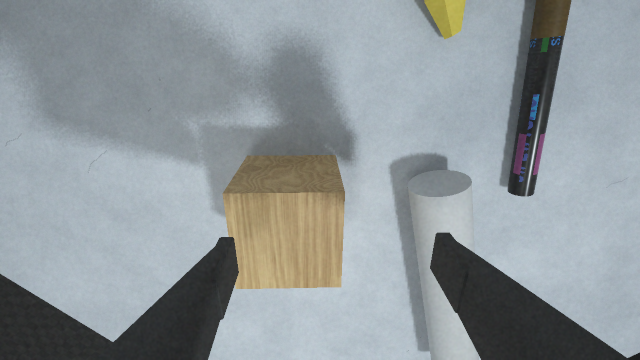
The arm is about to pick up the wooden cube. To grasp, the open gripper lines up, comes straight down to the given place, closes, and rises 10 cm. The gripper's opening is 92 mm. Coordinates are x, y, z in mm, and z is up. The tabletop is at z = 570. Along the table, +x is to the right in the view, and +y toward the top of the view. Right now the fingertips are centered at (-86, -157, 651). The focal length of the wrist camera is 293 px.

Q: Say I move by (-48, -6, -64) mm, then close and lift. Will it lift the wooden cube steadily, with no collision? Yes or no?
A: No

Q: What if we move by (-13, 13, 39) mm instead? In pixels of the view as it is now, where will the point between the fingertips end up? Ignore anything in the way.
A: (305, 295)

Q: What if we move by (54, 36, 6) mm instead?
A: (469, 186)

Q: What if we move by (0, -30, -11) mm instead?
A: (332, 285)

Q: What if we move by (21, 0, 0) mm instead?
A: (378, 252)
